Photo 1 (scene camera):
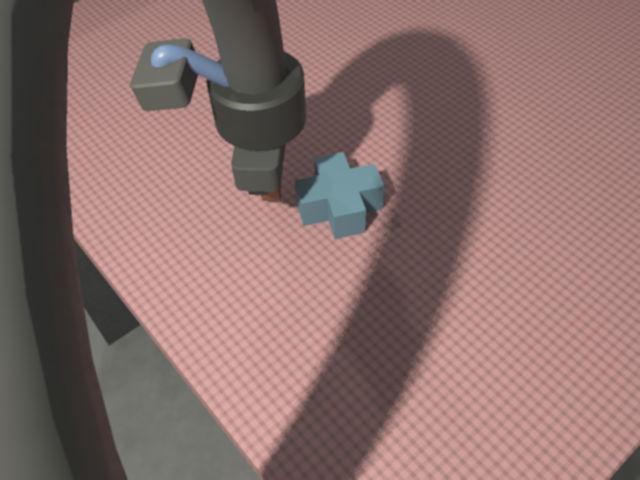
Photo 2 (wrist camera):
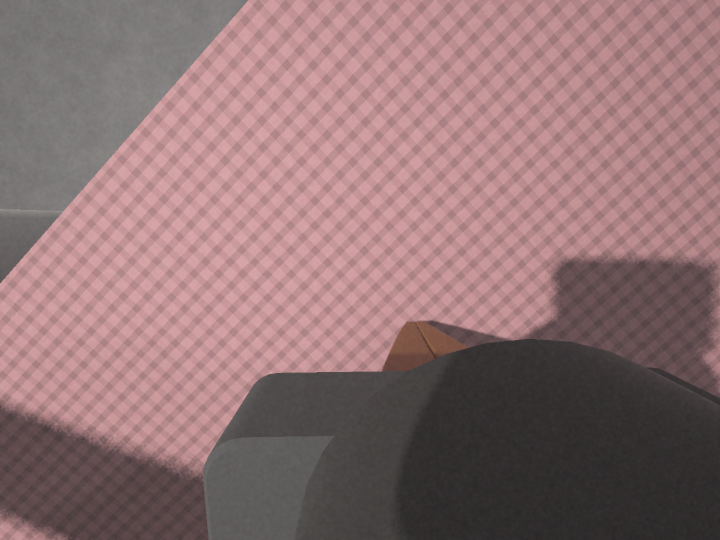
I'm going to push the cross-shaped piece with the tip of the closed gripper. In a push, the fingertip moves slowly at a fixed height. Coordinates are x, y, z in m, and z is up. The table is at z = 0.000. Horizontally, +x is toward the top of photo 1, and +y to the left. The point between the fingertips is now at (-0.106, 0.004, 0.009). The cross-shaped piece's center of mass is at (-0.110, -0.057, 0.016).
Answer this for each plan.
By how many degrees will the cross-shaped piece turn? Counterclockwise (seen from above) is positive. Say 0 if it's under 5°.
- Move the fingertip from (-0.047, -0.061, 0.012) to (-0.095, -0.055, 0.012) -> 0
